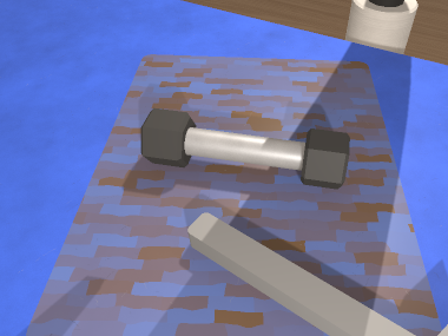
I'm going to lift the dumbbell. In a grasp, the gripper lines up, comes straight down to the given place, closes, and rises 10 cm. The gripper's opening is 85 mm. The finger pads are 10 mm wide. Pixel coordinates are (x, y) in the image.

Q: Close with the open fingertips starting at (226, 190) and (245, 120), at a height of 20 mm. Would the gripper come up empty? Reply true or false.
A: false
